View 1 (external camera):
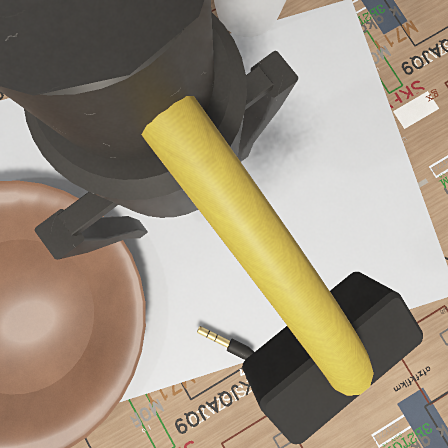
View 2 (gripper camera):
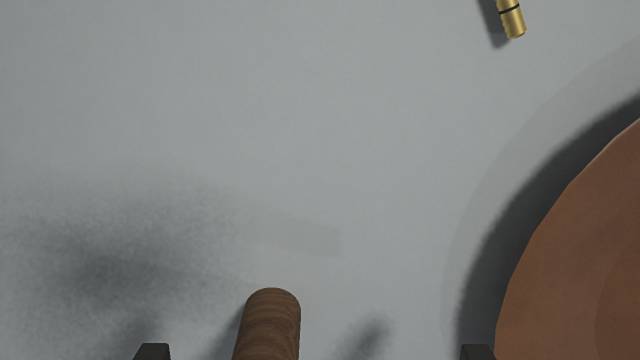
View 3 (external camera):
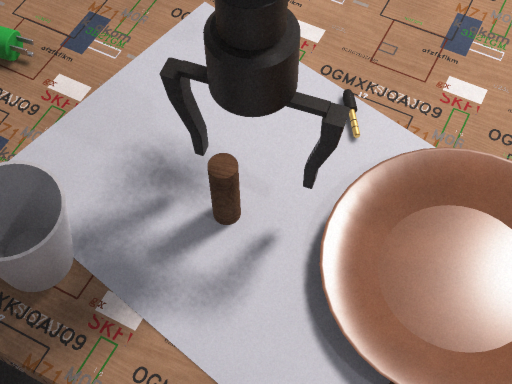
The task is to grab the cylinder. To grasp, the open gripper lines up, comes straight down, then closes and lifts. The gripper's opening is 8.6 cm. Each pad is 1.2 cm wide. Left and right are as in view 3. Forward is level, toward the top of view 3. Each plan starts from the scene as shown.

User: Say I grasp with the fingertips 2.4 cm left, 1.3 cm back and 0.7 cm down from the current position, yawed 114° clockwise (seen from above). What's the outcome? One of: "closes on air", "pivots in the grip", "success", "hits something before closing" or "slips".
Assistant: success

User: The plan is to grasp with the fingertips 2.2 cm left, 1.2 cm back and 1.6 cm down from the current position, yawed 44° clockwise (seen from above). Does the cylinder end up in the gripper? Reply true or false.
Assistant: true

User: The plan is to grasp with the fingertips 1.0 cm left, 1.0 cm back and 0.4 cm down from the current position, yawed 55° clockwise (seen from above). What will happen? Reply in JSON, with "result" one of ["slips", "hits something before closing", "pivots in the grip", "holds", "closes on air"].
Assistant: {"result": "slips"}
